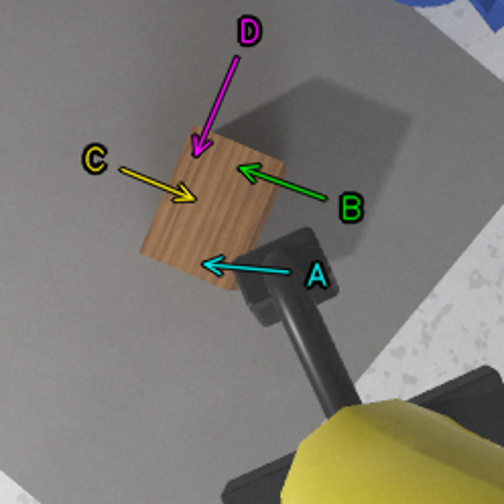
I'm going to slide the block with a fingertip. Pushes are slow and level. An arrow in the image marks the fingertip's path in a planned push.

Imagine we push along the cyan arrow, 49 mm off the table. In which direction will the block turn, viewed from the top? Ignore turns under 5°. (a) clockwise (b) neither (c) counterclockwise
a
